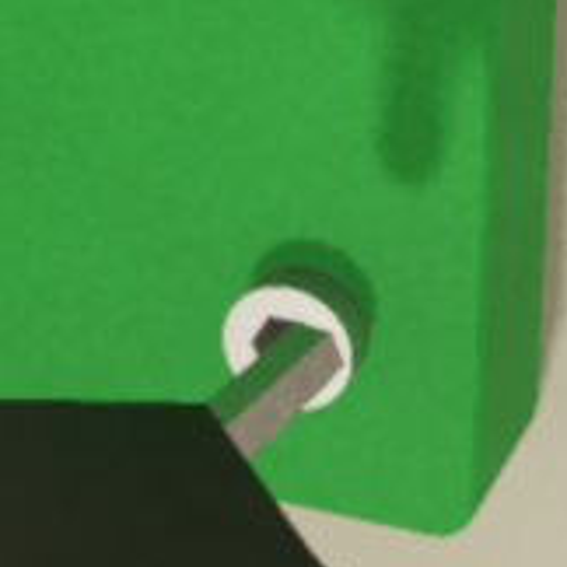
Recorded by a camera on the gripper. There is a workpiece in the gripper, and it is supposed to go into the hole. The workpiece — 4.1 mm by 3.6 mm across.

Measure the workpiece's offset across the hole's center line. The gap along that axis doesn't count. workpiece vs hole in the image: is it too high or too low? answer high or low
high

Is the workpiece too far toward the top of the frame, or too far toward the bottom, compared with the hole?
Too far toward the top

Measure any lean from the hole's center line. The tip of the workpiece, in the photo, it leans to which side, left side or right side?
right

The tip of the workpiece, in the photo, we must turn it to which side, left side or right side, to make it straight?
left

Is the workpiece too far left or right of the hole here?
right

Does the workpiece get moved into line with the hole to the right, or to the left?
left
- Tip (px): (313, 353)
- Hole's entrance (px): (286, 348)
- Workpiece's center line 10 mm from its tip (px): (247, 412)
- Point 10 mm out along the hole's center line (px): (233, 408)

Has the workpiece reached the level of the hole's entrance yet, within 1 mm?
No
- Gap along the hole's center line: 10.9 mm
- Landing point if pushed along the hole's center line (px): (366, 290)
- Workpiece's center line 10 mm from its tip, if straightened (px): (257, 418)
